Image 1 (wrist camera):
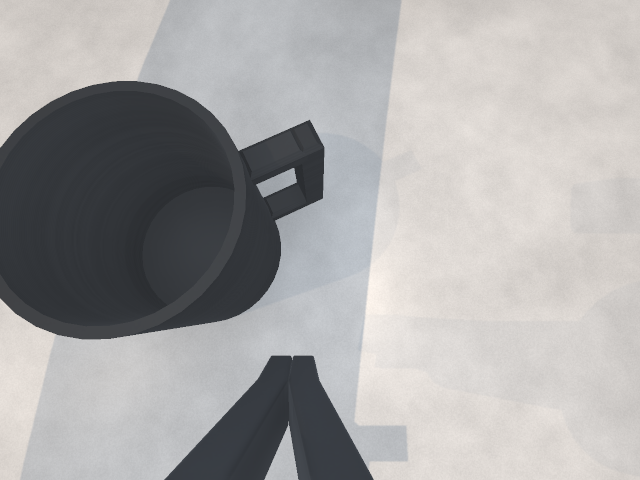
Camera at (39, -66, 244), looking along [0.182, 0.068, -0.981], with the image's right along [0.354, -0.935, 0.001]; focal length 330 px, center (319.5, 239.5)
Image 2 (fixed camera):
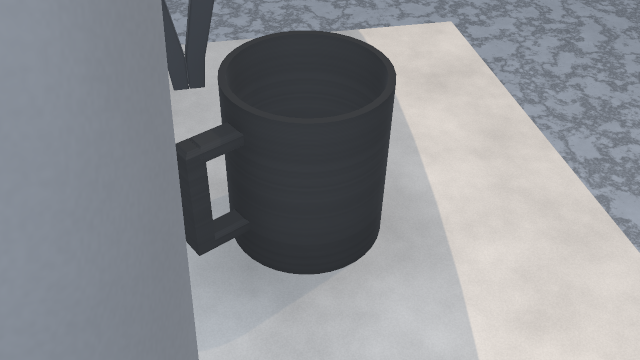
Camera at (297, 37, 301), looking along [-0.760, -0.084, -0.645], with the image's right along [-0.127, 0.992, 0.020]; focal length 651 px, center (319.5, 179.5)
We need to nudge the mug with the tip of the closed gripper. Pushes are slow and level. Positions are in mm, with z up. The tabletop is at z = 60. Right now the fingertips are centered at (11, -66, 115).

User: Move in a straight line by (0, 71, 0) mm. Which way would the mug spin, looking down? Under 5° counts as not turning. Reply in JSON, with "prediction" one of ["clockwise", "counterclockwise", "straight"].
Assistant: {"prediction": "clockwise"}
